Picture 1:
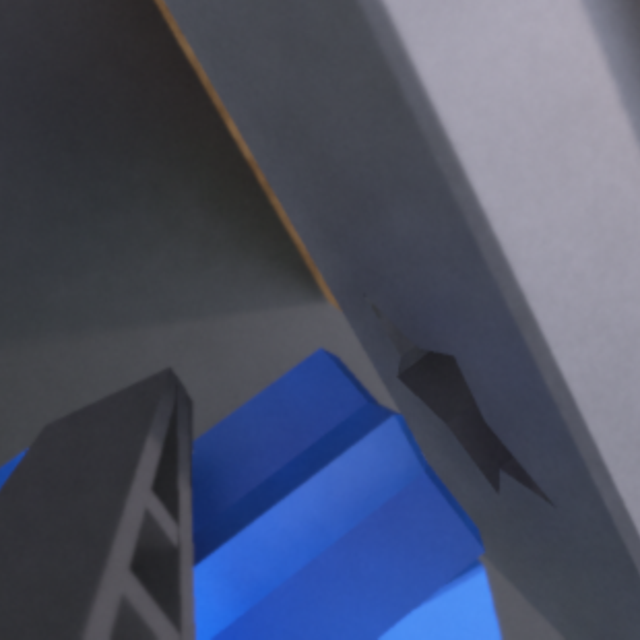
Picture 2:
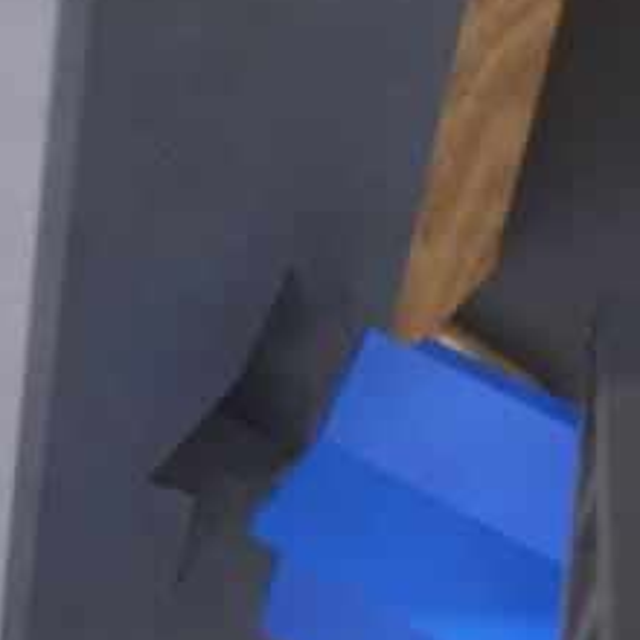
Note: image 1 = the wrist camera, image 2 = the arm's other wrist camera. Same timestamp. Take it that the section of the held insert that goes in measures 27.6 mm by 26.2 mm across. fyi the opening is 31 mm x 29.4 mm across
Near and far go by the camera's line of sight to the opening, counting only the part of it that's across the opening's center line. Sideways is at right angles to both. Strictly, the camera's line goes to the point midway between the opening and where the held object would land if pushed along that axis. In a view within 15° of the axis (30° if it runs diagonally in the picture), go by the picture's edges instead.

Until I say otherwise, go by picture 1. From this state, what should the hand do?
It's lined up and straight, so guide it straight in.

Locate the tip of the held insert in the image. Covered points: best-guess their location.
(403, 444)

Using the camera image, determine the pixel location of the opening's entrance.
(448, 403)

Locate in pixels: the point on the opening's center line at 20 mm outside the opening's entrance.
(317, 505)

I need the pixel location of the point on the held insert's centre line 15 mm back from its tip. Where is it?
(302, 523)

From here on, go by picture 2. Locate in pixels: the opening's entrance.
(263, 411)

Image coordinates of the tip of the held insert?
(329, 455)

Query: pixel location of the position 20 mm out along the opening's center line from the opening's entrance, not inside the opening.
(458, 515)

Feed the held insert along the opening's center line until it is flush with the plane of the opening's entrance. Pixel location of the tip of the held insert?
(258, 416)

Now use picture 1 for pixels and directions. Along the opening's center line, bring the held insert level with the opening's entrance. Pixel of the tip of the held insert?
(452, 406)
